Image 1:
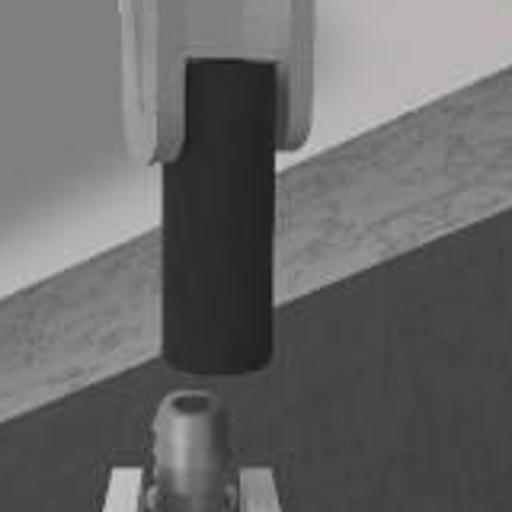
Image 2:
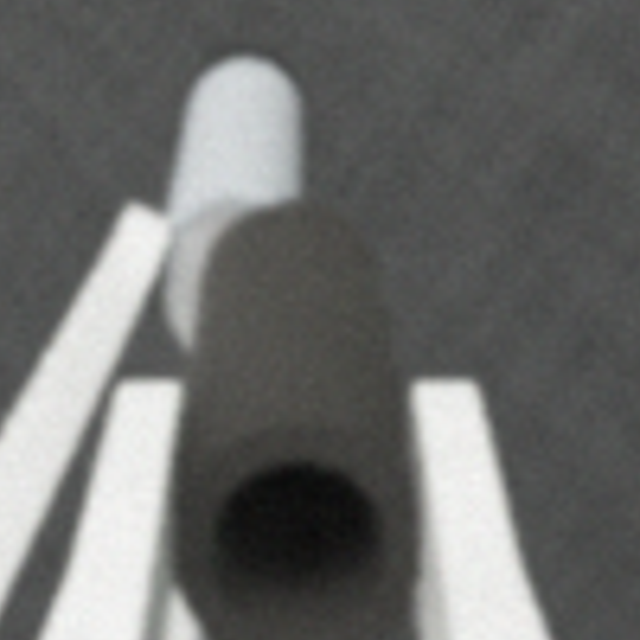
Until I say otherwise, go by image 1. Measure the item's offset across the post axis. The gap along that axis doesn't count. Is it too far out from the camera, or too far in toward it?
Too far out from the camera, 7.1 mm.

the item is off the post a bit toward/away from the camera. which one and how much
away, 7.1 mm

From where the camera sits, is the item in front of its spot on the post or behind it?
behind

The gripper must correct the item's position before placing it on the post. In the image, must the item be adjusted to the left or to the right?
To the left

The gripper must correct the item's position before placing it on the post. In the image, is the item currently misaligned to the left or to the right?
To the right

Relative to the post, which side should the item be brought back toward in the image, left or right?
Left
